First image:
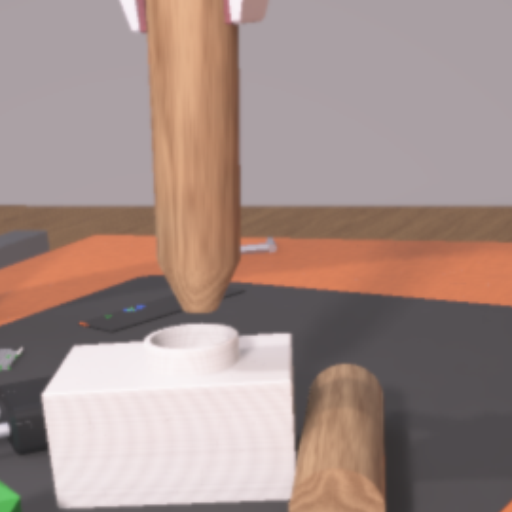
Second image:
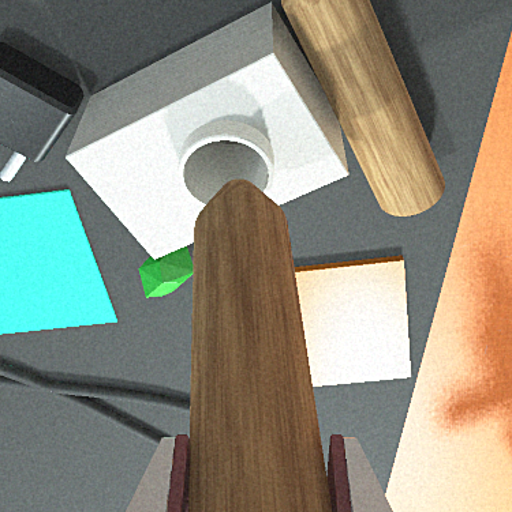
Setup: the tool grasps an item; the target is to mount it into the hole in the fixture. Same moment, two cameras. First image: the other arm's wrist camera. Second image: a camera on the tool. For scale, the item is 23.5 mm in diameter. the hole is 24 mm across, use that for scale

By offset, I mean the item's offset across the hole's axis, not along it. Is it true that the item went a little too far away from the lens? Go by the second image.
No
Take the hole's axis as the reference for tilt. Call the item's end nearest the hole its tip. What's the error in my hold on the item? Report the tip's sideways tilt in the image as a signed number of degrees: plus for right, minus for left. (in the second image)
-4°
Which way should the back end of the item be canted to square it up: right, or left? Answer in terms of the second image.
It should be canted left.
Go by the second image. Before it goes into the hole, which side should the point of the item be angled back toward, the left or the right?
It should be angled back toward the right.
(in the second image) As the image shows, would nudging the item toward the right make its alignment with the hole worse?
Yes
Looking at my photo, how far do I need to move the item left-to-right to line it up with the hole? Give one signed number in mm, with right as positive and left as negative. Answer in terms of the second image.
-3.8 mm
